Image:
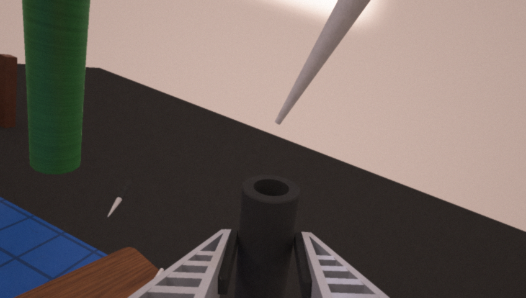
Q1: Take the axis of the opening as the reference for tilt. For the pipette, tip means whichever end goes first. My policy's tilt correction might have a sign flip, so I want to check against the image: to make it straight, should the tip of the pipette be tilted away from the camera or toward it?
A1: The tip should be tilted away from the camera.
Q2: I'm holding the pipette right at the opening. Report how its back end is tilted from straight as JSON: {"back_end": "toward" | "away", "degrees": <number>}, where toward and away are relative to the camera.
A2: {"back_end": "away", "degrees": 4}
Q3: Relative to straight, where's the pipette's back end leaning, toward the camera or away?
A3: It's leaning away from the camera.
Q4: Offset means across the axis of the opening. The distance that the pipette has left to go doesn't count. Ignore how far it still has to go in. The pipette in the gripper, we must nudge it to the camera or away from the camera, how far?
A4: To the camera, 1.9 mm.
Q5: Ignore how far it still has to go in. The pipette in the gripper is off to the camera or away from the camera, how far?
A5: Away from the camera, 1.9 mm.
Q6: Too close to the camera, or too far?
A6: Too far.
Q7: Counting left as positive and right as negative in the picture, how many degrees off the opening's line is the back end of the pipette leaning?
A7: -26°
